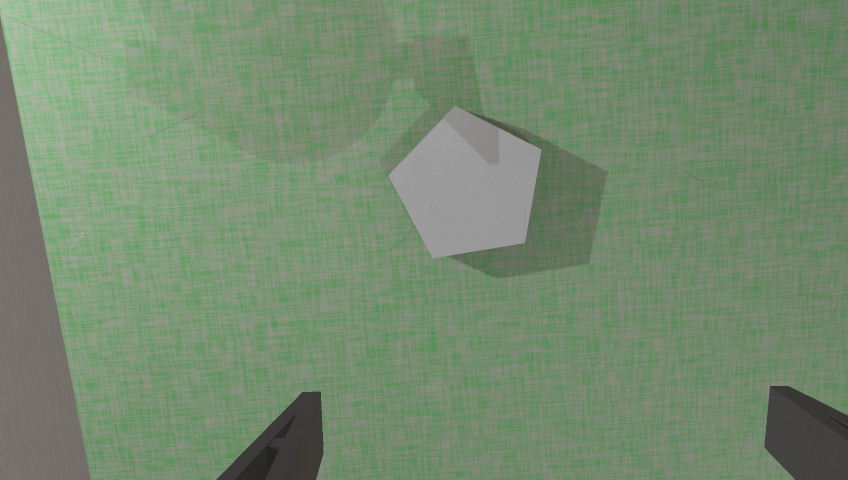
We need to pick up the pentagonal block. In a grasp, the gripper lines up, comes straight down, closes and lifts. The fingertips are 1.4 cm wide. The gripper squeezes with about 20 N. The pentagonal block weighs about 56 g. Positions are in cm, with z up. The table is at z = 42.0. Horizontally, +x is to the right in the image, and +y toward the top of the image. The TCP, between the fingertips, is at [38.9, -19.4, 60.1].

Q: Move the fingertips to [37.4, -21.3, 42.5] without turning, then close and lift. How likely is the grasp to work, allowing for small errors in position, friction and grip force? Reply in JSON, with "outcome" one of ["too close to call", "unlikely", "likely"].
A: {"outcome": "unlikely"}

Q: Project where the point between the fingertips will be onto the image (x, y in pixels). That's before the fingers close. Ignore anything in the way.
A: [445, 286]

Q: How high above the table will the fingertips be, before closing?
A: 0.5 cm

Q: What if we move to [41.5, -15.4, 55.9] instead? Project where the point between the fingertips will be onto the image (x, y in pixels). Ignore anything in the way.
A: [619, 203]
